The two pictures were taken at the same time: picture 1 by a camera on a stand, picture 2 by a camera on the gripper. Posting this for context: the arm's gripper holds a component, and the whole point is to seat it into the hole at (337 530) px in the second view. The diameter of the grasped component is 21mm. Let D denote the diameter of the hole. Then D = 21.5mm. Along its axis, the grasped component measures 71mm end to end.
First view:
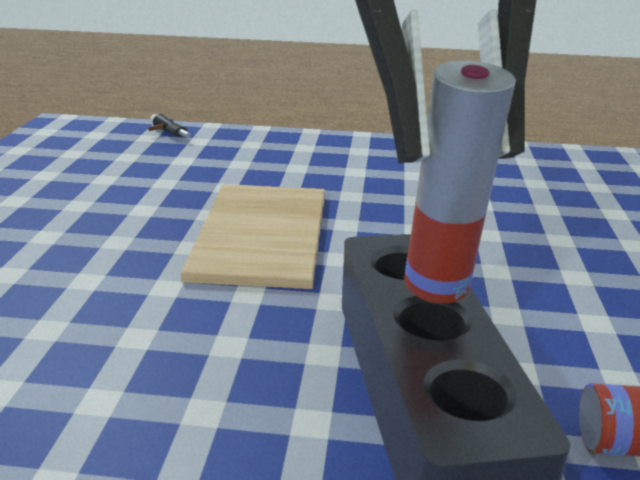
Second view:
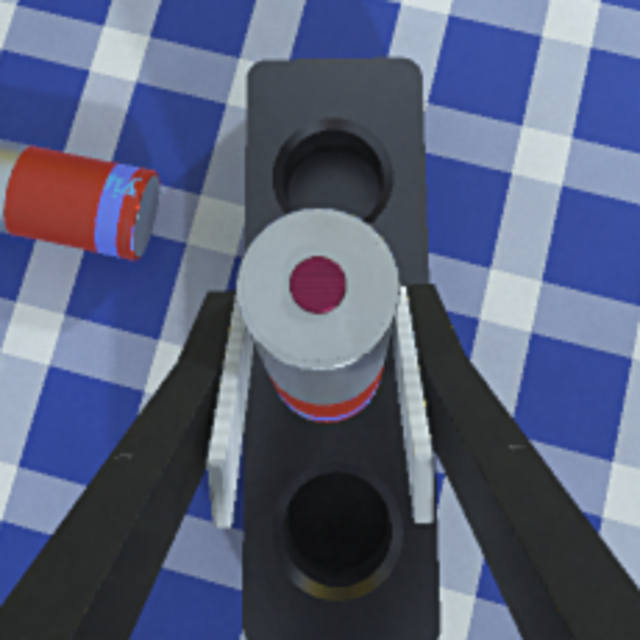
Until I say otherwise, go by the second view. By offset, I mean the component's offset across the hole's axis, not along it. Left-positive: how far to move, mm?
-1.7 mm
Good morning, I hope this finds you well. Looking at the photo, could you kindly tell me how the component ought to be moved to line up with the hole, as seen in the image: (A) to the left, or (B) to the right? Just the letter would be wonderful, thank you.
B
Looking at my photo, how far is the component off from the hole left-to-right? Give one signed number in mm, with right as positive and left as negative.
-1.7 mm
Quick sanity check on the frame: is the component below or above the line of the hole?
Above
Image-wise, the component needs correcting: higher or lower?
Lower
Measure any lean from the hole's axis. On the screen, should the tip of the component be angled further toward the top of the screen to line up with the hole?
Yes
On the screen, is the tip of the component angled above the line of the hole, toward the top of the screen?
No
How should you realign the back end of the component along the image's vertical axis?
Tilt it down
